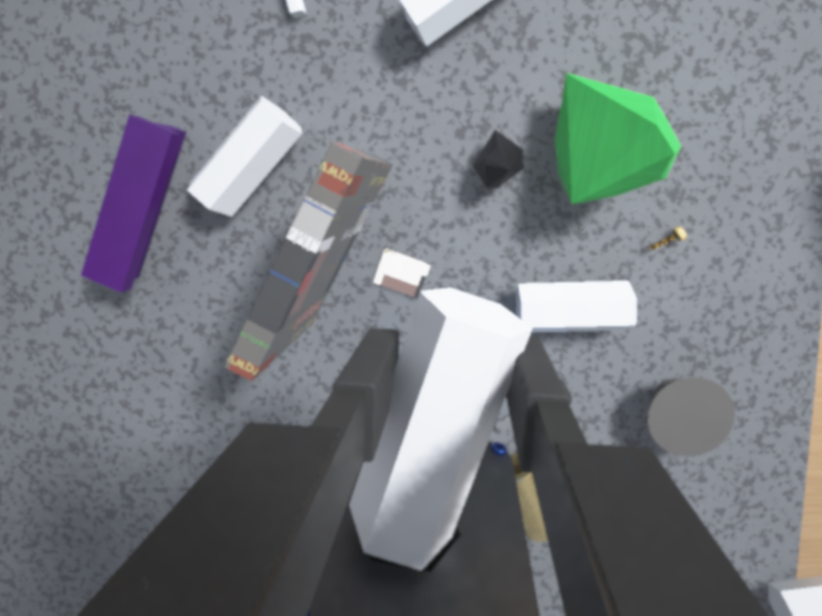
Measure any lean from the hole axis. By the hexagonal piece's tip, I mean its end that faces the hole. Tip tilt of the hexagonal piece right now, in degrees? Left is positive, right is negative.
+8°
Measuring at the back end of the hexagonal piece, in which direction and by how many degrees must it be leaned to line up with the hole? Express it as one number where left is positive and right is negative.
+8°
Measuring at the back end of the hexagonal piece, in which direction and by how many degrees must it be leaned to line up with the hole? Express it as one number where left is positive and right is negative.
+8°
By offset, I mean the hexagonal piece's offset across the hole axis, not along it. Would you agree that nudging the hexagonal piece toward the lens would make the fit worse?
Yes
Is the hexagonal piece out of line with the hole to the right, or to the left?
left
